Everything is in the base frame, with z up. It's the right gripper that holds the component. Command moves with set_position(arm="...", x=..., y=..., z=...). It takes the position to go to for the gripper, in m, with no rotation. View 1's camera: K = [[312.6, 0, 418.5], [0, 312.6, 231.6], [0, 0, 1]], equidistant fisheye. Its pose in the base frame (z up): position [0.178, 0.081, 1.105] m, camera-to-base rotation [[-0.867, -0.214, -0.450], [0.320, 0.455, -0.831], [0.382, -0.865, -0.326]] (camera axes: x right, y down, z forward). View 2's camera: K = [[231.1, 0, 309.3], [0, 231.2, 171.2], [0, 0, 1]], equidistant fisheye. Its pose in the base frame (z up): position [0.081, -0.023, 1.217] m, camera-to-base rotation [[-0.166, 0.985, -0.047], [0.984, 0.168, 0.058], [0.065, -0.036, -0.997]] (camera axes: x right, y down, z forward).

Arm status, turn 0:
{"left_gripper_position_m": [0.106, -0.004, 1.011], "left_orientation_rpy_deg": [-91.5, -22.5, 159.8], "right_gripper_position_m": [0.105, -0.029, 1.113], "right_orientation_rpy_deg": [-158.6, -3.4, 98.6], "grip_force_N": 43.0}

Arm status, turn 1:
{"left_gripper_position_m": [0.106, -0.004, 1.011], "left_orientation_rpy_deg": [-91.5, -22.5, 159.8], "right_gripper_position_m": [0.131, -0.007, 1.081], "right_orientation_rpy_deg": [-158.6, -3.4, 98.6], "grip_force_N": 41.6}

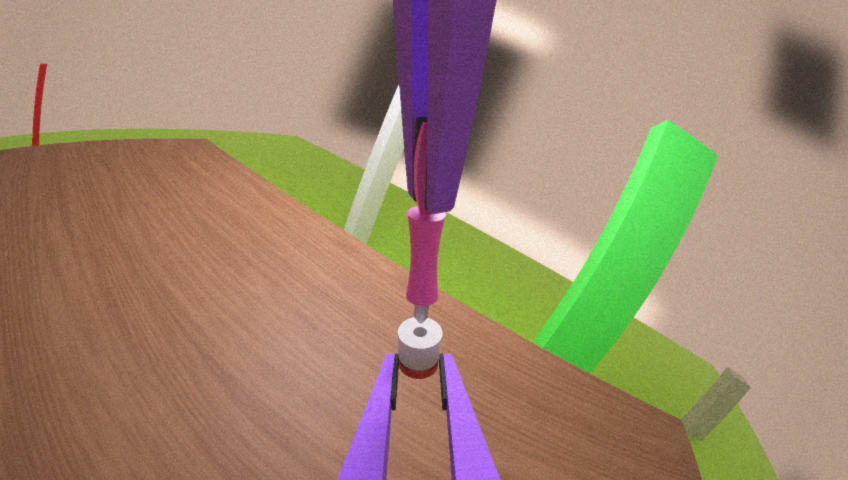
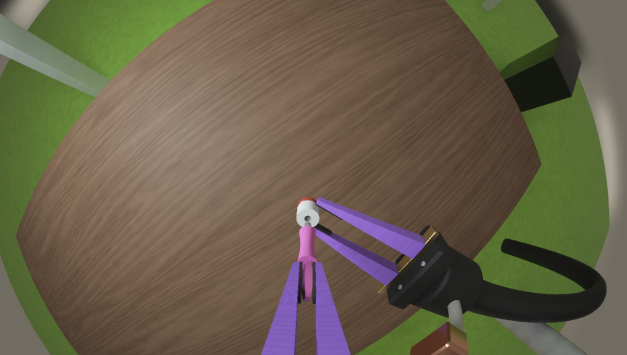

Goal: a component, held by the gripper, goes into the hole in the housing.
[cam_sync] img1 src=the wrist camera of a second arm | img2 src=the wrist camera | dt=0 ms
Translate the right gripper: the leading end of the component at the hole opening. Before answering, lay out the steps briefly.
Now at [0.131, -0.007, 1.081]
Move by [-0.002, 0.000, -0.006]
x: 0.131 - 0.002 = 0.129
y: -0.007 + 0.000 = -0.007
z: 1.081 - 0.006 = 1.075
So: set_position(arm="right", x=0.129, y=-0.007, z=1.075)
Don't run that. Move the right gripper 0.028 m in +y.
set_position(arm="right", x=0.131, y=0.021, z=1.081)
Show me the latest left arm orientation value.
[-91.5, -22.5, 159.8]
